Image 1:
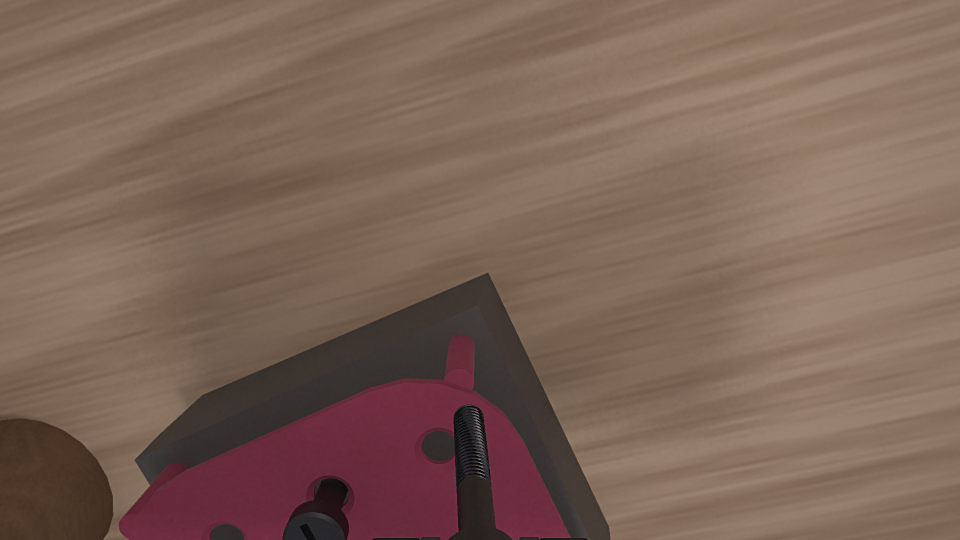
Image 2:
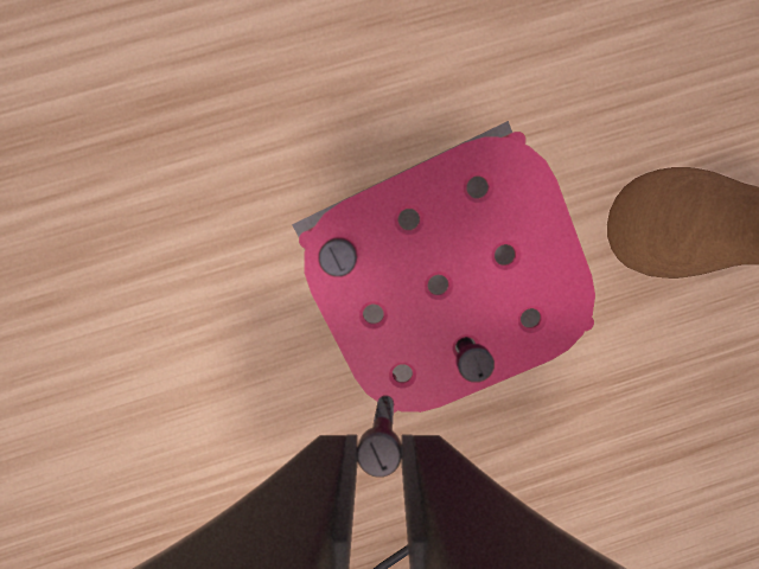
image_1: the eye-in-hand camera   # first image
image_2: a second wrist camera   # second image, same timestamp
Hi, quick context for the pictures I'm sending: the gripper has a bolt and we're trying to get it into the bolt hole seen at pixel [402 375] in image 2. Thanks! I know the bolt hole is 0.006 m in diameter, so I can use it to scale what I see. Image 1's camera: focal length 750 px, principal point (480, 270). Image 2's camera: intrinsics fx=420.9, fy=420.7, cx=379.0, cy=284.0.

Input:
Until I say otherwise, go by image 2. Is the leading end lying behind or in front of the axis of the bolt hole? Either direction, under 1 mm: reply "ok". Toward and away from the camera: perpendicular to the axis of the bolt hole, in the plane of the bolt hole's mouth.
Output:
behind
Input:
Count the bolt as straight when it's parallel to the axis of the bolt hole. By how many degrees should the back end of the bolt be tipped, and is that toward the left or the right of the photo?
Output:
2°, toward the right.
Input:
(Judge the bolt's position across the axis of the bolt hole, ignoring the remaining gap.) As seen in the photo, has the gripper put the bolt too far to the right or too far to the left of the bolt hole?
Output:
It has put it too far to the left.
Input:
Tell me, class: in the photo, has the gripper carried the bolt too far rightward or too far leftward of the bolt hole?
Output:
It has carried it too far leftward.
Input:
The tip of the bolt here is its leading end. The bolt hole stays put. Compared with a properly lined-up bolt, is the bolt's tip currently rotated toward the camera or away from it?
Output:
The tip is rotated 10° away from the camera.
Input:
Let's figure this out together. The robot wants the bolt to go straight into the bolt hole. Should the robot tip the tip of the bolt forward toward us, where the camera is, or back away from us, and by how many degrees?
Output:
Forward toward us, 10 degrees.
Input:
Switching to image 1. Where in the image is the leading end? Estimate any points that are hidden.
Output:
(468, 416)
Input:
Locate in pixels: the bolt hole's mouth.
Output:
(438, 450)
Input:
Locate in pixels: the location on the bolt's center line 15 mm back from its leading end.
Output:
(473, 476)
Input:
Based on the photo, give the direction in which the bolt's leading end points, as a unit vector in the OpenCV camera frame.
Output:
[-0.06, -0.38, 0.92]
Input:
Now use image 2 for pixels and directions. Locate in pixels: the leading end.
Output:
(385, 403)
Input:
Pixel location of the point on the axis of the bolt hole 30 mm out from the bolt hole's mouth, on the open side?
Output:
(409, 431)
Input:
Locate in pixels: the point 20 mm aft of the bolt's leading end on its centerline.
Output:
(382, 429)
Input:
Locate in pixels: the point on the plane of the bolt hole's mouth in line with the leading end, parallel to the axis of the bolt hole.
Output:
(385, 398)
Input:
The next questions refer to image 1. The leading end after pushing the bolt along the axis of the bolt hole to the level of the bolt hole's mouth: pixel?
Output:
(468, 409)
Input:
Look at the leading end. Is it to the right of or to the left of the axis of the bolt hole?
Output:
right
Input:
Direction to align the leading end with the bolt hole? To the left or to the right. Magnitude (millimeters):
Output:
left, 4.4 mm
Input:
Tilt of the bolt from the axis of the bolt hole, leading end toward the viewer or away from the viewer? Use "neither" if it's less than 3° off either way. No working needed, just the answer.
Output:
toward
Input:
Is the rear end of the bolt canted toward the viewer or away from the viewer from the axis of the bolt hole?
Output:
away
